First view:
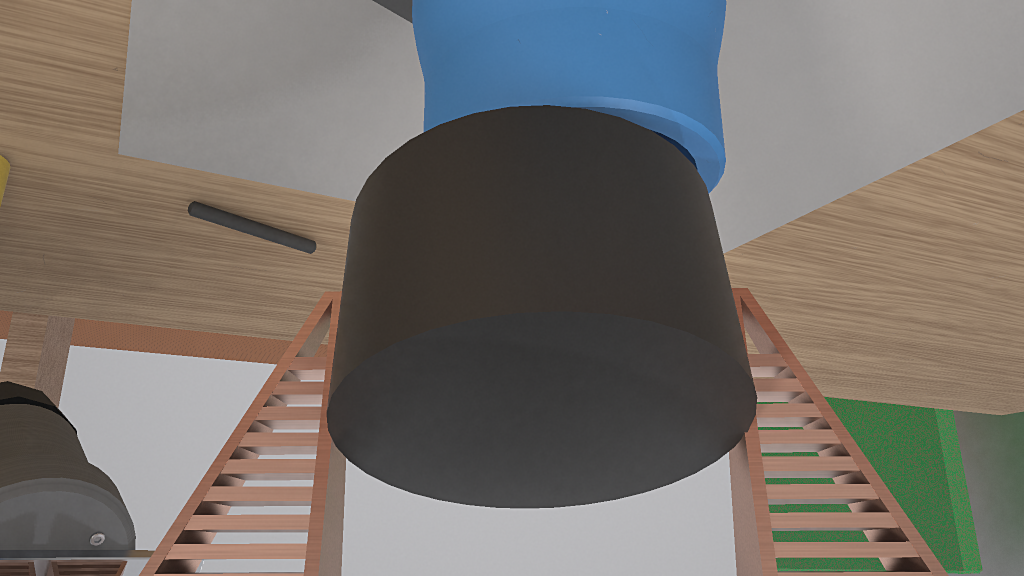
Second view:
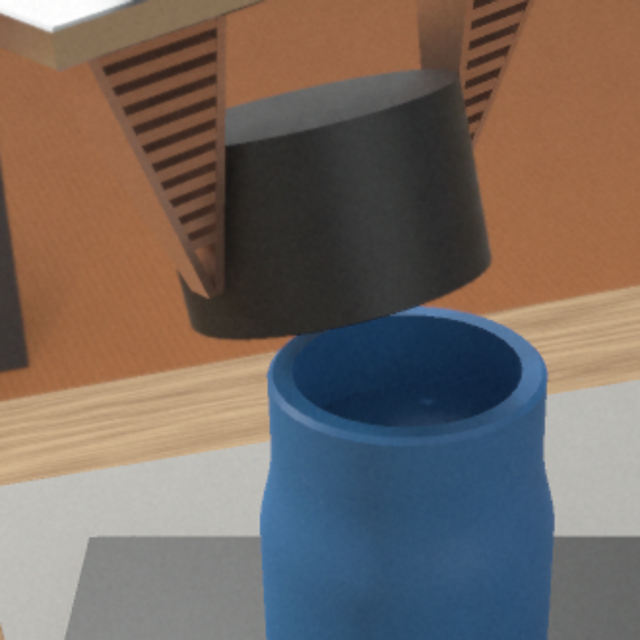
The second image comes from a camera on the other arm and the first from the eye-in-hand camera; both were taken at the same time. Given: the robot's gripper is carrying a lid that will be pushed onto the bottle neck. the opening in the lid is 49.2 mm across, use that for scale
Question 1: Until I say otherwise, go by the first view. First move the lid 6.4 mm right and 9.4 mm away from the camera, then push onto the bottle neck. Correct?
Not yet. Tilt the lid's tail end 2° left and 17° away from the camera, pivoting on its leading end. Then make that move, and push it straight on.
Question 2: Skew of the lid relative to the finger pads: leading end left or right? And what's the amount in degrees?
left, 2°
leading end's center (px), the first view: (531, 242)
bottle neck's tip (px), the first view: (572, 184)
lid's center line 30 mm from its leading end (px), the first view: (541, 429)
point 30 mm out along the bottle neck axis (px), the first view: (577, 364)
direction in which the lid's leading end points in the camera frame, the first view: [-0.02, -0.81, 0.59]
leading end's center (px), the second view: (340, 291)
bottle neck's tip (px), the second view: (407, 368)
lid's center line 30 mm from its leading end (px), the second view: (302, 109)
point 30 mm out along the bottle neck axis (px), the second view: (407, 203)
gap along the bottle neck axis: 13.8 mm
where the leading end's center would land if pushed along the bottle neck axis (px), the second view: (342, 364)
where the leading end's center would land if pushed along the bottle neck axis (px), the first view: (530, 158)
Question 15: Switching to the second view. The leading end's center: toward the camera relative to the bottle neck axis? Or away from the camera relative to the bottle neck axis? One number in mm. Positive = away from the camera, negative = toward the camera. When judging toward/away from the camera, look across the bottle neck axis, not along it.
+1.7
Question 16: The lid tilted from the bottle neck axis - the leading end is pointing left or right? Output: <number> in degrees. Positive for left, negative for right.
-11
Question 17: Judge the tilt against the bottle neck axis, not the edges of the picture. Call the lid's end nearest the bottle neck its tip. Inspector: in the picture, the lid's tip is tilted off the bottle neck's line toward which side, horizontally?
Right
